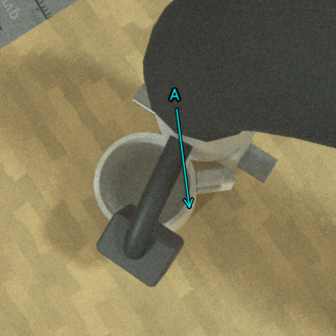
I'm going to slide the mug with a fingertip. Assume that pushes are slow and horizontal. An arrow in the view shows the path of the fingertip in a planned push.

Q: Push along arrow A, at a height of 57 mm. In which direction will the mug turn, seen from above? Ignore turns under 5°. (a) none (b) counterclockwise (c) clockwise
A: c
